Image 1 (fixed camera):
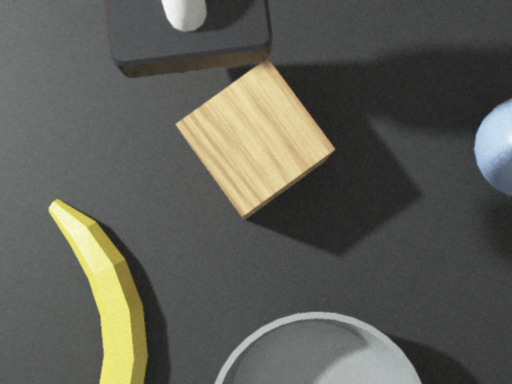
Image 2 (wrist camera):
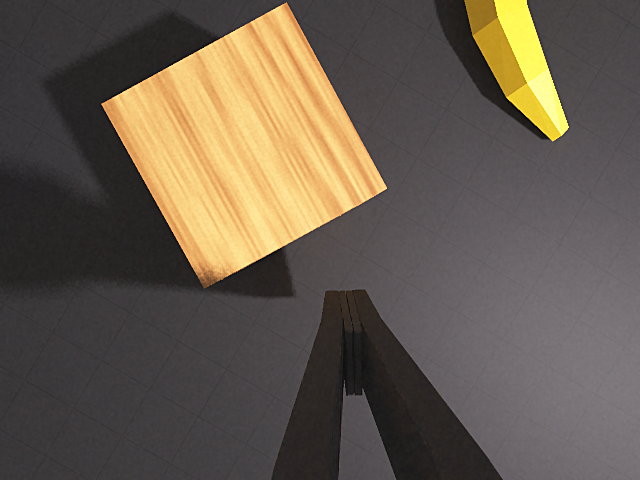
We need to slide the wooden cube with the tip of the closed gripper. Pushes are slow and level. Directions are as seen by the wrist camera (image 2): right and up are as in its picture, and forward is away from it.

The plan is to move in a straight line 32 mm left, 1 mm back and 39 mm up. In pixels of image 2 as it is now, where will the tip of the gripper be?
[258, 212]

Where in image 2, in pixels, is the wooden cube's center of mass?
[259, 163]

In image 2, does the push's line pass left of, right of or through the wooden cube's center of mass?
Left of it

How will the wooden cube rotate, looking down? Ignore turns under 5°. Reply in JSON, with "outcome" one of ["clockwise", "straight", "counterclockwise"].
{"outcome": "clockwise"}

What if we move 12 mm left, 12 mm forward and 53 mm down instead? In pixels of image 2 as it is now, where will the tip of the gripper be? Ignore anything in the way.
[314, 445]

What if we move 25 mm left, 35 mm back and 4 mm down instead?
[263, 356]
